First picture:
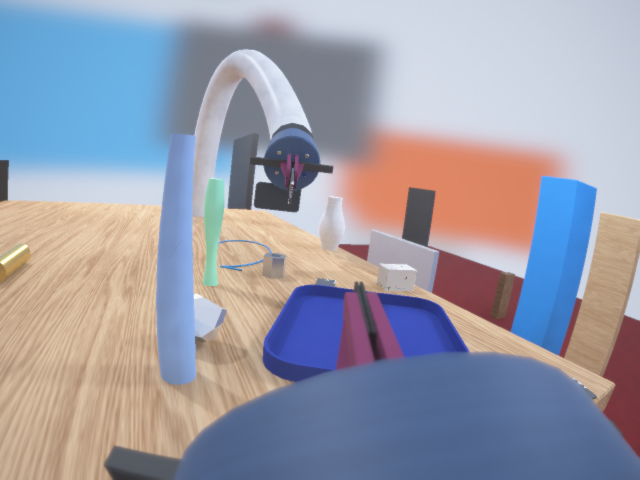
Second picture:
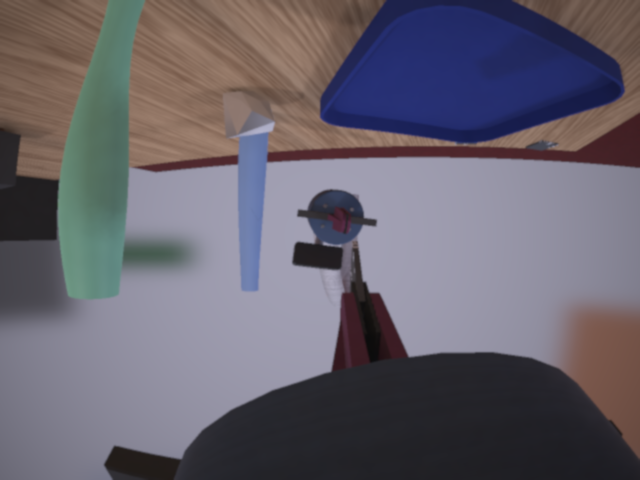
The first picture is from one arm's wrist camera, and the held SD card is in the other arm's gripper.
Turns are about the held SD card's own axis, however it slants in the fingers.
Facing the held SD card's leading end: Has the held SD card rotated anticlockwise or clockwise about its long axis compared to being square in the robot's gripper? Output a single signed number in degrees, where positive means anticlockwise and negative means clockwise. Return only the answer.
-1
